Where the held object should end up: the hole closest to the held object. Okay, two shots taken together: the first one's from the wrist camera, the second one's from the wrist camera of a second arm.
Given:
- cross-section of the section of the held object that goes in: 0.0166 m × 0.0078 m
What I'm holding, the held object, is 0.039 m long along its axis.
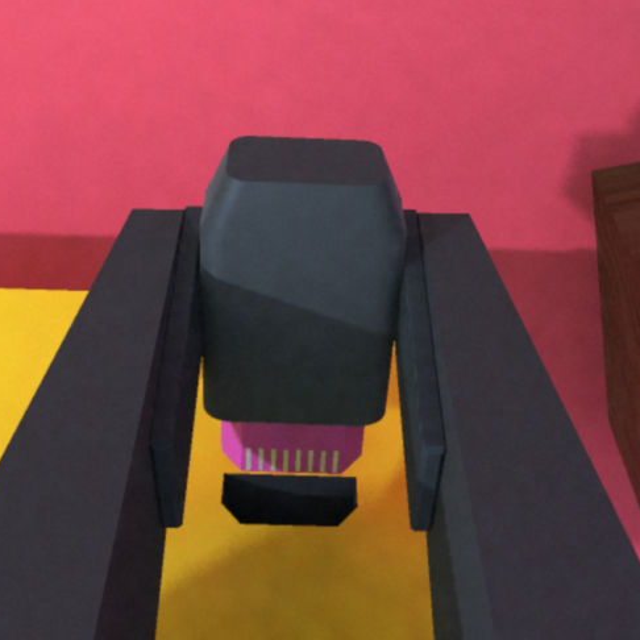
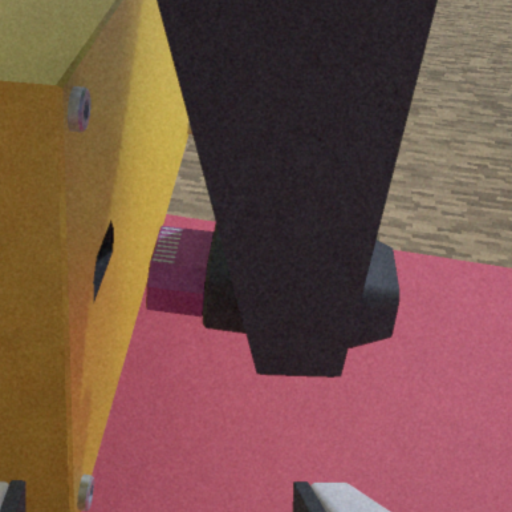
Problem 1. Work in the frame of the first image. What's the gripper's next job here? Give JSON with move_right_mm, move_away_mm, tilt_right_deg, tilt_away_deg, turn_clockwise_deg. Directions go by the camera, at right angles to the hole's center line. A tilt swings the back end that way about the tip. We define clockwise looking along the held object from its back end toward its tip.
{"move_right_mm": 0.0, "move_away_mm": 0.2, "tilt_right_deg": 0, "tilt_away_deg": 0, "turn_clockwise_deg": 0}
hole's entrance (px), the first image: (289,499)
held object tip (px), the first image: (291,449)
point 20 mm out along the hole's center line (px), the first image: (294,378)
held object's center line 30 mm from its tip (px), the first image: (302,240)
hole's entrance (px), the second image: (104,256)
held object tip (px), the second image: (154,262)
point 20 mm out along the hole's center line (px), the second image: (218,270)
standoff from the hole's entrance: 8.9 mm
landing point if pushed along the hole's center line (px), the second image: (104,256)
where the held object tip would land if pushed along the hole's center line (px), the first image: (289,500)
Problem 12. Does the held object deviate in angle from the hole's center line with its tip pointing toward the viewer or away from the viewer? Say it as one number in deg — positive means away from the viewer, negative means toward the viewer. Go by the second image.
0
